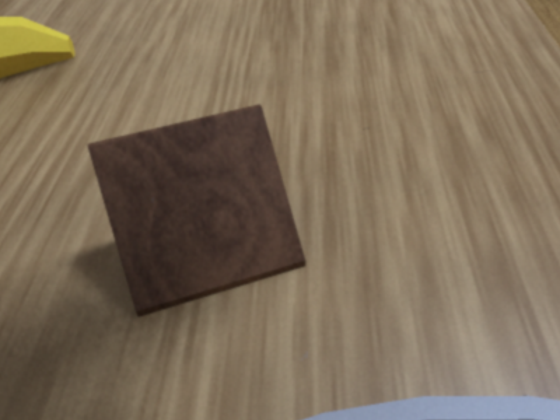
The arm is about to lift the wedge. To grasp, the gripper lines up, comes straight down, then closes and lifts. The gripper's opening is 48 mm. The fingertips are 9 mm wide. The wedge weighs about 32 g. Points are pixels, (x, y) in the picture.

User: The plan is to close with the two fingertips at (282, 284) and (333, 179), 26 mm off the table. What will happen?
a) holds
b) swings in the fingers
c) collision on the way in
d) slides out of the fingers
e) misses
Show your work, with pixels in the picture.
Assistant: Way in: clear.
Between the pads: nothing. They close 16 mm to the side of it.
Answer: e
